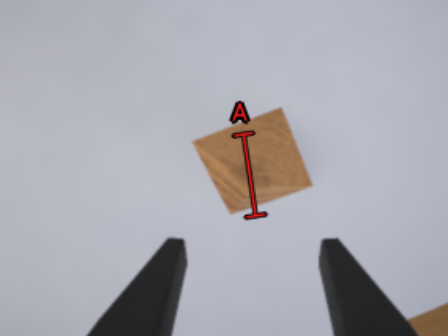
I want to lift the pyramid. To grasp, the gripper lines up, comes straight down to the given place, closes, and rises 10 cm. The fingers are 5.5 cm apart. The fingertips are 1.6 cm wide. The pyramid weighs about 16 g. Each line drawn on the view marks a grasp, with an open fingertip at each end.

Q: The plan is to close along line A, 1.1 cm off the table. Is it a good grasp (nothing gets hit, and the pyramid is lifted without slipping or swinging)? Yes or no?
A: No
